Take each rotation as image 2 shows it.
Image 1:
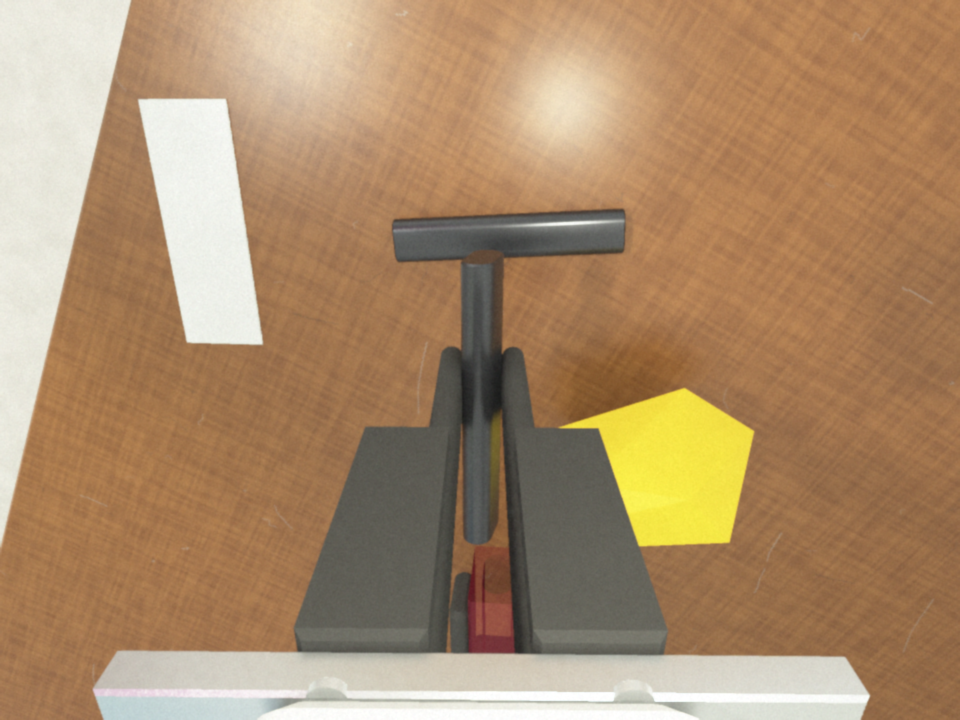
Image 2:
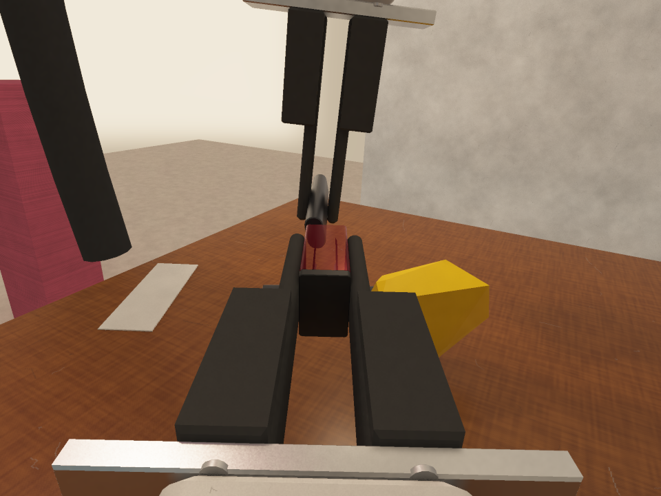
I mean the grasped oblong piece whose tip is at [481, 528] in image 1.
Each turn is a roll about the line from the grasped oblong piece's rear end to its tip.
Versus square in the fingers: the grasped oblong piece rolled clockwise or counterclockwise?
counterclockwise
